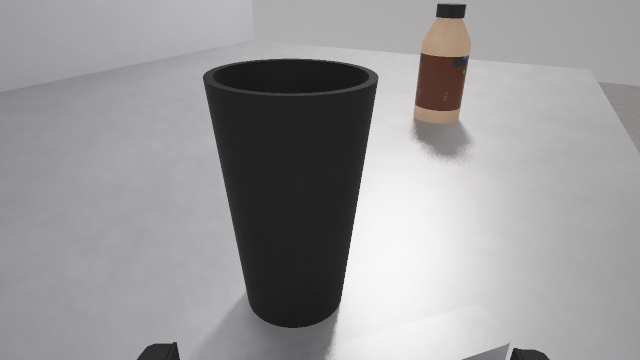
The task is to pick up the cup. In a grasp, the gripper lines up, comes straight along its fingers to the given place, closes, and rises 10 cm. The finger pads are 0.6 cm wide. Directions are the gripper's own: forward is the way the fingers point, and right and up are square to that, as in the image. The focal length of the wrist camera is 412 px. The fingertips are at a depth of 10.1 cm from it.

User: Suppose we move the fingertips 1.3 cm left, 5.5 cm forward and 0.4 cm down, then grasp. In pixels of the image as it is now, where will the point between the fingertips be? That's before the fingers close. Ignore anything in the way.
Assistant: (302, 237)

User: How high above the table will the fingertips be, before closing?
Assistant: 6.2 cm

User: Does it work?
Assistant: No

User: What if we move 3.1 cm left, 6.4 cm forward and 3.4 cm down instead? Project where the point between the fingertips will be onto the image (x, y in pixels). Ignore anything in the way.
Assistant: (261, 285)

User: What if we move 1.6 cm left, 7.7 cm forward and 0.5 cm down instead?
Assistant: (296, 210)

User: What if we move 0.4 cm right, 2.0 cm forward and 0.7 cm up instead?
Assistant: (356, 278)

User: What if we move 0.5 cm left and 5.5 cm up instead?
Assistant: (329, 142)

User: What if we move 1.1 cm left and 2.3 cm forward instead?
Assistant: (302, 288)

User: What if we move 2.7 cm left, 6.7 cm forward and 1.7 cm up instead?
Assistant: (264, 172)
